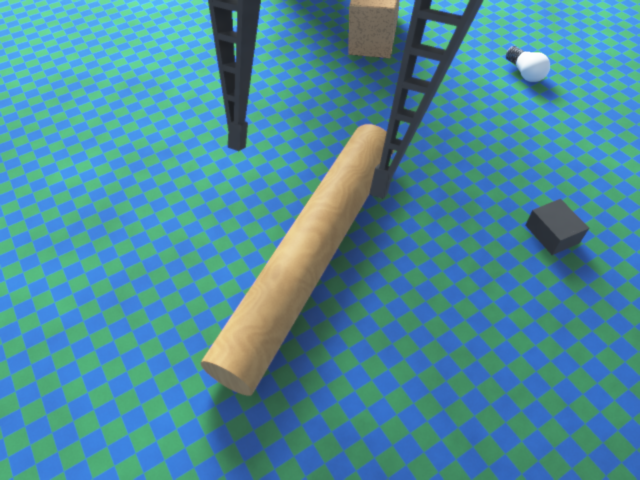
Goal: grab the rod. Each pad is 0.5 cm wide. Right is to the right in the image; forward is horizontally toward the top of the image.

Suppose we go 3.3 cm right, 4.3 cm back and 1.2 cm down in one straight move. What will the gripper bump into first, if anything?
Nothing
